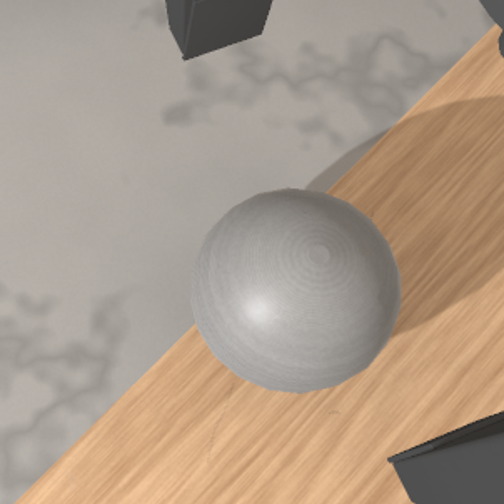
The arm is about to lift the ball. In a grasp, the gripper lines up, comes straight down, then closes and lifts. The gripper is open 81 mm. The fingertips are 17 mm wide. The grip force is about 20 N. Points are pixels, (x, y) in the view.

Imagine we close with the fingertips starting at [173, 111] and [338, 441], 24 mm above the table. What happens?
It's held firmly, and lifts cleanly.
